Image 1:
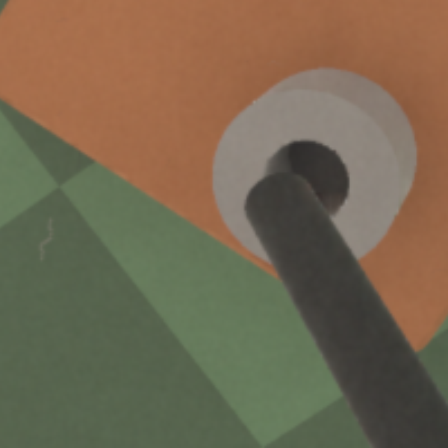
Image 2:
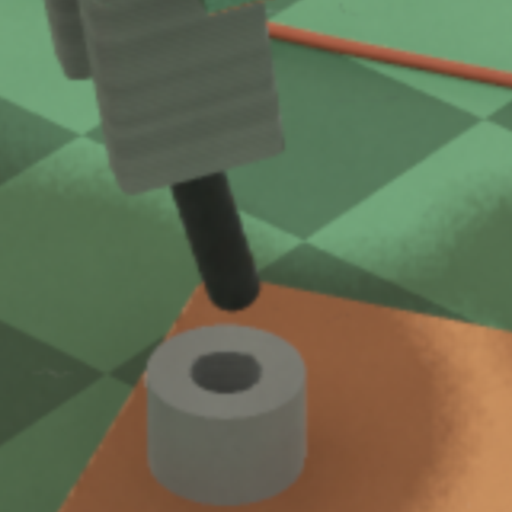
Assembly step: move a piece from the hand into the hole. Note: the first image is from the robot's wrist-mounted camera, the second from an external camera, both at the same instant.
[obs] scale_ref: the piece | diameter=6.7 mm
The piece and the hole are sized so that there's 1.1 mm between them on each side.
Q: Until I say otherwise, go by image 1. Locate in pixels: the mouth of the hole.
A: [306, 182]
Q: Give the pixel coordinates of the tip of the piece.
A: [279, 202]
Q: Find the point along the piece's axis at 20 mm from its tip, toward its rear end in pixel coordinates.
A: [344, 314]
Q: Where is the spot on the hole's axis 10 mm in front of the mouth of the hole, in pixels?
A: [285, 206]
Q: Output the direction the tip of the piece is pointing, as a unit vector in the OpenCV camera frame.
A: [-0.45, -0.46, 0.76]
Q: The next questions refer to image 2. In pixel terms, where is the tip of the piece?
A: [233, 286]
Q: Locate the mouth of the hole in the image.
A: [226, 371]
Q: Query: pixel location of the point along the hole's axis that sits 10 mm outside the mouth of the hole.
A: [225, 305]
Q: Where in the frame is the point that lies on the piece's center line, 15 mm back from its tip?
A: [216, 235]
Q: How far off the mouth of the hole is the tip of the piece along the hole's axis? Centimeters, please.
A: 1.3 cm
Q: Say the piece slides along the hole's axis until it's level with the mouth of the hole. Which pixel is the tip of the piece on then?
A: [233, 369]
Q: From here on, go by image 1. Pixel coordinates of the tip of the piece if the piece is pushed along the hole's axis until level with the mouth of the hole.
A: [305, 172]
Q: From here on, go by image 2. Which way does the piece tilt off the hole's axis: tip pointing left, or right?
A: right
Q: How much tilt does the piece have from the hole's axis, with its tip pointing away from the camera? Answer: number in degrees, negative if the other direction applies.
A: +31
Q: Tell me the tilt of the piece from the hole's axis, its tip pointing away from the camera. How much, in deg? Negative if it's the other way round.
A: +31
